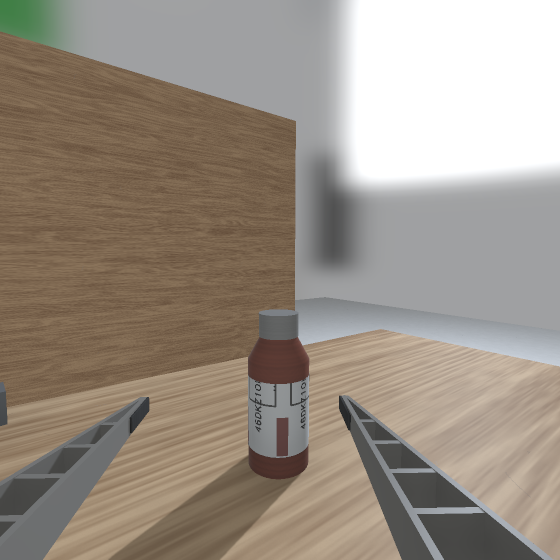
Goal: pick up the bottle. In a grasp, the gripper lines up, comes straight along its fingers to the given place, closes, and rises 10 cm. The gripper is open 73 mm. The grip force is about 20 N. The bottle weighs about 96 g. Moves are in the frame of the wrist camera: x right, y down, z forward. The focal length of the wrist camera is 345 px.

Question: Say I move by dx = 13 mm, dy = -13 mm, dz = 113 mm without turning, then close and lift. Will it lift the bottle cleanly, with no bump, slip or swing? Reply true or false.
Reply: true

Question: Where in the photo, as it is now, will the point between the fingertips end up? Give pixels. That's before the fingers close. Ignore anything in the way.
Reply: (278, 328)
